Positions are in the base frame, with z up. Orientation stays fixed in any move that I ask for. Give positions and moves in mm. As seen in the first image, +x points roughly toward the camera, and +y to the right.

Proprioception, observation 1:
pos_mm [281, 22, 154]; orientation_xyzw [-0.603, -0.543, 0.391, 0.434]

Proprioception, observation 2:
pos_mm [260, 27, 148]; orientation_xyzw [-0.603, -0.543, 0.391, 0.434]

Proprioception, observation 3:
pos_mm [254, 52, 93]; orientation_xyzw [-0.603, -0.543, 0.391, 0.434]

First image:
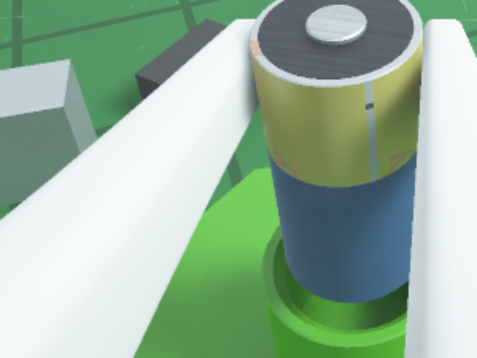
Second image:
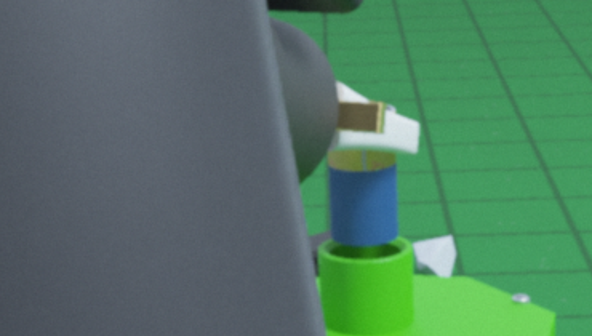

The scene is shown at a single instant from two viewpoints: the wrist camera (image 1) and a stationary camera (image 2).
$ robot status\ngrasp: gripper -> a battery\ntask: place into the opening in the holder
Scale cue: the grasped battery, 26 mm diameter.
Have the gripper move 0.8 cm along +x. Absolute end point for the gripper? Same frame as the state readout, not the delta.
[262, 52, 93]
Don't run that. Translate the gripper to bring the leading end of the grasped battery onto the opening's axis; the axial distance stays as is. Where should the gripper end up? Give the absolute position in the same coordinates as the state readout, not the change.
[254, 52, 93]
